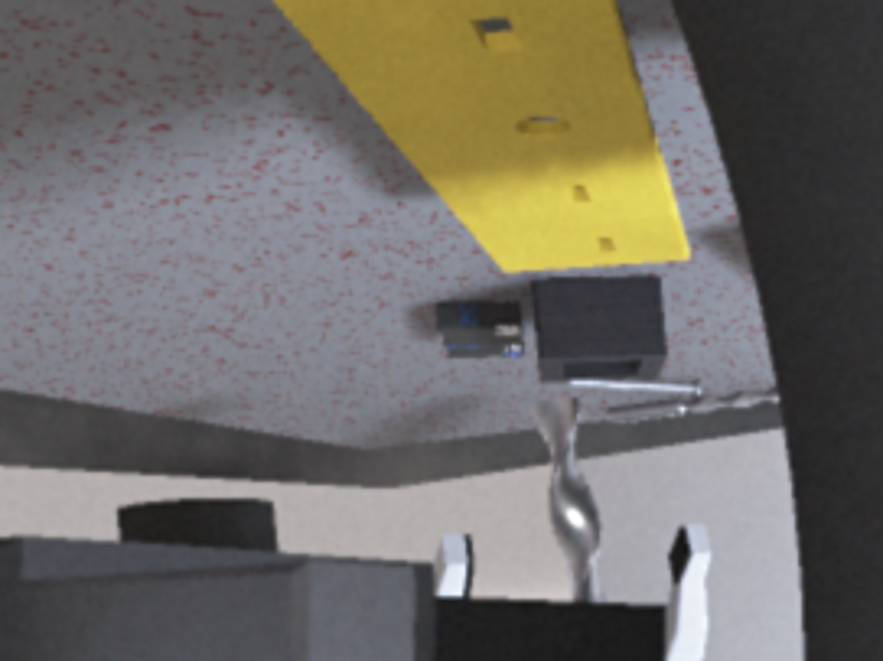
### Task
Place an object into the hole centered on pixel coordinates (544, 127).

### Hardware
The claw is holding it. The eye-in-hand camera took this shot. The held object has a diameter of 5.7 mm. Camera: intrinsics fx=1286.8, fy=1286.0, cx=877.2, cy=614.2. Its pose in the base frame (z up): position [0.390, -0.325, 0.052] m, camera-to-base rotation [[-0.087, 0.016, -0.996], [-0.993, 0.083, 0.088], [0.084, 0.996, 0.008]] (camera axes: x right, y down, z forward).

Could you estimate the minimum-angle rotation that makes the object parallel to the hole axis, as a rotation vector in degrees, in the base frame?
[-4, 6, 0]

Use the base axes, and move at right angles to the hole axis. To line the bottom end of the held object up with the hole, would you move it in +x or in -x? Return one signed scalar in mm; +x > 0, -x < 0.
-8.9

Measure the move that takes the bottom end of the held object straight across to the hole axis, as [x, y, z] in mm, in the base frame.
[-8.9, 1.2, 0.0]

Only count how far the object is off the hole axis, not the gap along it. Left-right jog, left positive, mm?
-1.6 mm

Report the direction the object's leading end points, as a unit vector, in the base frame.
[0.10, 0.06, -0.99]

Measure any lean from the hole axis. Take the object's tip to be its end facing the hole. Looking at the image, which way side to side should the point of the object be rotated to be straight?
Right

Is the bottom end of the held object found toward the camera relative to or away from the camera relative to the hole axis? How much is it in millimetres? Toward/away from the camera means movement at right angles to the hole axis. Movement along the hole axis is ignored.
toward, 8.8 mm

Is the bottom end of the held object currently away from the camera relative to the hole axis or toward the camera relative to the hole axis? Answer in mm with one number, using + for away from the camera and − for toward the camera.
-8.8
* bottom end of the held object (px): (553, 400)
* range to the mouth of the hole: 17.1 cm
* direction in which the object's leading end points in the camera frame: [-0.15, -0.98, -0.10]
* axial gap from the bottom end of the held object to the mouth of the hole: 34.4 mm
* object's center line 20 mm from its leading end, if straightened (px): (568, 575)
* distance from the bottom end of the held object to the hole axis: 9.0 mm
